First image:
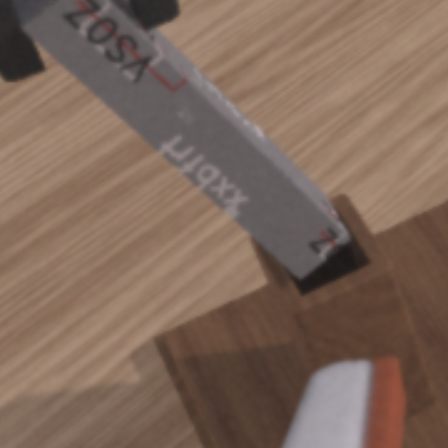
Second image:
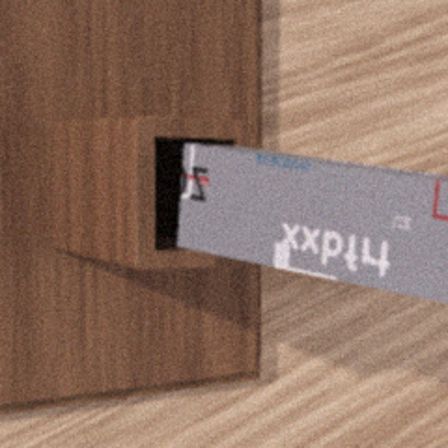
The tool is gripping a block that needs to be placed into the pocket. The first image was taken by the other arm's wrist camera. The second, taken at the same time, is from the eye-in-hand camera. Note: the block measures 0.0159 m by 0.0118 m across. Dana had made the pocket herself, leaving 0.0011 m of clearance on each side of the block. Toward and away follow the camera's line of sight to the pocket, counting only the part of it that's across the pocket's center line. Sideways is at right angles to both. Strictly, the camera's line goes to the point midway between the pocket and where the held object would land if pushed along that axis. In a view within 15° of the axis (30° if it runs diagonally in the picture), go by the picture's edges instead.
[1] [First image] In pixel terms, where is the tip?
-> (312, 235)
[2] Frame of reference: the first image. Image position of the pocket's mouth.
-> (319, 250)
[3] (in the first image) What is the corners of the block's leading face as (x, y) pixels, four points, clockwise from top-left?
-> (275, 232), (324, 192), (351, 239), (300, 280)
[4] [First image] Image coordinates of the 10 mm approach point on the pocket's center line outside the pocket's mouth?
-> (304, 212)
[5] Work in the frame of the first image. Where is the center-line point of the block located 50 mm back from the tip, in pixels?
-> (129, 63)
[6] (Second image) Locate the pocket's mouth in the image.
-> (196, 194)
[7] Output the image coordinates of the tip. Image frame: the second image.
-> (208, 195)
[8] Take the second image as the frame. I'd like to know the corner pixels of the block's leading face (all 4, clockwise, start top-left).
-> (184, 143), (238, 146), (231, 242), (177, 246)
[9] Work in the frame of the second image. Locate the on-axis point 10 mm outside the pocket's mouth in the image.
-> (225, 196)
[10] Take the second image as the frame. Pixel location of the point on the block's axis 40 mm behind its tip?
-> (419, 231)
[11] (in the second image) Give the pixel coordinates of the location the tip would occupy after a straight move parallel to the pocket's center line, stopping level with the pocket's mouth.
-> (197, 194)
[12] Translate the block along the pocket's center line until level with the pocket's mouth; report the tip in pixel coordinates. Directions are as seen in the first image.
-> (318, 250)
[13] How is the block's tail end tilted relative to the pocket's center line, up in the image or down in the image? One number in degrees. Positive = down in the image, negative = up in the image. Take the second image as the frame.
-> +4
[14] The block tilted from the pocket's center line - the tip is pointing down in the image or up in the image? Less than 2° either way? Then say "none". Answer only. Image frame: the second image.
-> Up
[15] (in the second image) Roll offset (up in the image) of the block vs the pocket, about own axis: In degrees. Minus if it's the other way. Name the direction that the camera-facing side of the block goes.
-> +1
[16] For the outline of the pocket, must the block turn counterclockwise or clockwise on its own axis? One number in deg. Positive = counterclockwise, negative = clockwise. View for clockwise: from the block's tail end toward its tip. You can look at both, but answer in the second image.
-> +1
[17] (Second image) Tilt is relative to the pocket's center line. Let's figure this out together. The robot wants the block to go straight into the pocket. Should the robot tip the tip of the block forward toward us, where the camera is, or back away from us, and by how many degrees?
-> Back away from us, 20 degrees.
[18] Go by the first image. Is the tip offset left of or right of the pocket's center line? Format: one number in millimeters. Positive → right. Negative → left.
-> 0
